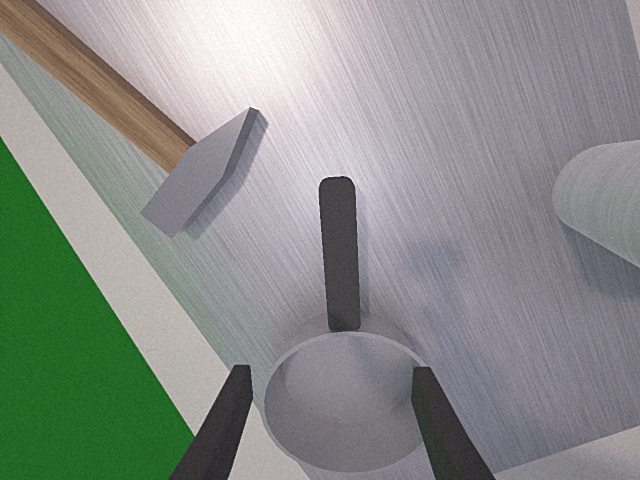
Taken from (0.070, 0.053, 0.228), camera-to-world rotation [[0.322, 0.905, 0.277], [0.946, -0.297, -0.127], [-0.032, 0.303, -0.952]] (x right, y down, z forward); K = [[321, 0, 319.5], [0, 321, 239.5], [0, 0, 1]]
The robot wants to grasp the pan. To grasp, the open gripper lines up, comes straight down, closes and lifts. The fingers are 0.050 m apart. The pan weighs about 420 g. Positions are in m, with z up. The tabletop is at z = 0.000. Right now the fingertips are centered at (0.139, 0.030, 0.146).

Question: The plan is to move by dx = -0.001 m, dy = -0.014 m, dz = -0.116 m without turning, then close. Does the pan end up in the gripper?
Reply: No
